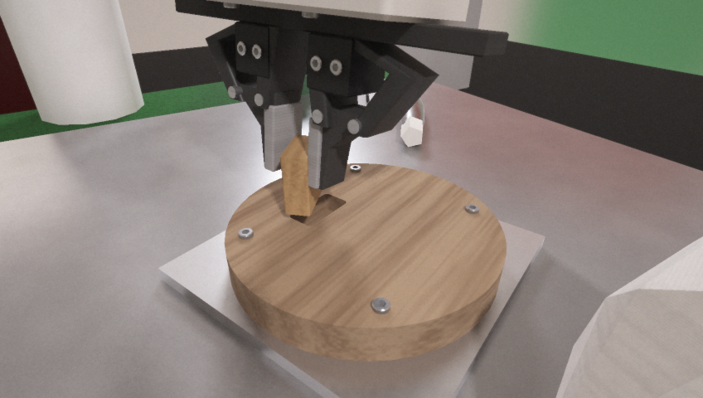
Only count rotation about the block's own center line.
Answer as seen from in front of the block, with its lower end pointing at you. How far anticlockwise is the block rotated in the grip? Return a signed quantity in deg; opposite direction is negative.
-27.5
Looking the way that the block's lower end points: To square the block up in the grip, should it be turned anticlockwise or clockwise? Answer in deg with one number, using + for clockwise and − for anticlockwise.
+27.5
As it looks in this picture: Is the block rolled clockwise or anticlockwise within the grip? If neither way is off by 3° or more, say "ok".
anticlockwise
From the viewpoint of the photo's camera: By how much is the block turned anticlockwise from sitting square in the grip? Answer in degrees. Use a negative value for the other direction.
+27.5
